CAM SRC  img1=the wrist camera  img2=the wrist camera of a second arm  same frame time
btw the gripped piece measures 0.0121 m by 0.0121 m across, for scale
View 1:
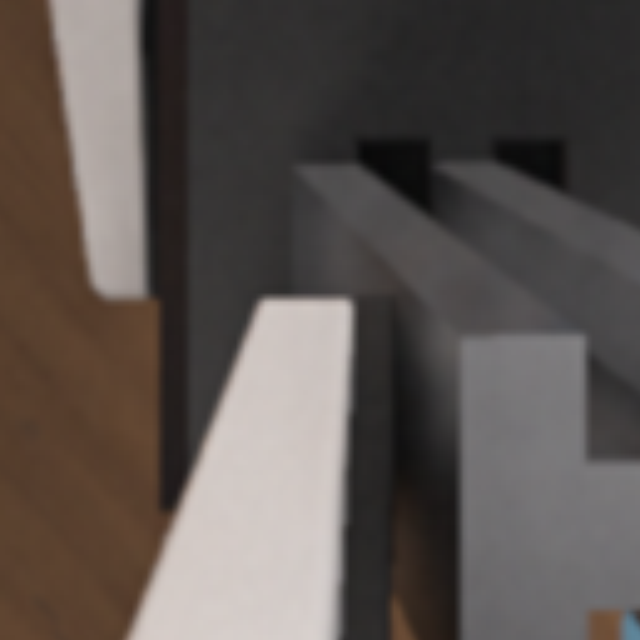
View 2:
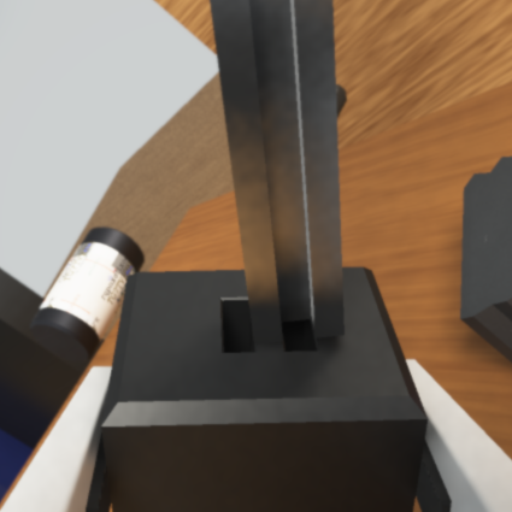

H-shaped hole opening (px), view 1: x=460, y=247
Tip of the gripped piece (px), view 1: x=394, y=268
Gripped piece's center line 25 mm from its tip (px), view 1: x=439, y=314
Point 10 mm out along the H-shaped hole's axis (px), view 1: x=461, y=280
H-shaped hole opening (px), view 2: x=267, y=322
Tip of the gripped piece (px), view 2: x=294, y=310
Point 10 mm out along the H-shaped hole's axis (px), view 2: x=268, y=262
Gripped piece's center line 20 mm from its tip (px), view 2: x=284, y=190
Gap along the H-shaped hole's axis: 1.4 mm
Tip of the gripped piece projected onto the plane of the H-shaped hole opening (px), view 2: x=294, y=318
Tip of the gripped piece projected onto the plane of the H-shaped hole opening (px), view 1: x=394, y=263
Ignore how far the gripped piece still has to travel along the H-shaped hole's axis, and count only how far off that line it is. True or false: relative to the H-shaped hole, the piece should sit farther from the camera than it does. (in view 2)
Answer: False
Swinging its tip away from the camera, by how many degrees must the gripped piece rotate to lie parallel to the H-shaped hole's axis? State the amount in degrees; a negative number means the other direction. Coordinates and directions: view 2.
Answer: -6
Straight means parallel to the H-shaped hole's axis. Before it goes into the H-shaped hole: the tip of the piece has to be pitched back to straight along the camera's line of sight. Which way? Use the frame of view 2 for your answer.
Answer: Toward the lens
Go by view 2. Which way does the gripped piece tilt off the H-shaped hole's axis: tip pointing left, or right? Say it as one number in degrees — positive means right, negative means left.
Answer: 5
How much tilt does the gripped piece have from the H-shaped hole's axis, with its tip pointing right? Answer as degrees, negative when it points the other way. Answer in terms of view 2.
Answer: 5
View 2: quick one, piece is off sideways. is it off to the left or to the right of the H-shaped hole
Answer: to the right
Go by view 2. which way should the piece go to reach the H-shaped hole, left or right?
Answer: left
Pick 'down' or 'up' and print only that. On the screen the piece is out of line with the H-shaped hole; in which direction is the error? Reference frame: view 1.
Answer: down
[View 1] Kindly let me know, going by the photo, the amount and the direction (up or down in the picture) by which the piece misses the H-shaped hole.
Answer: Down, 1.0 mm
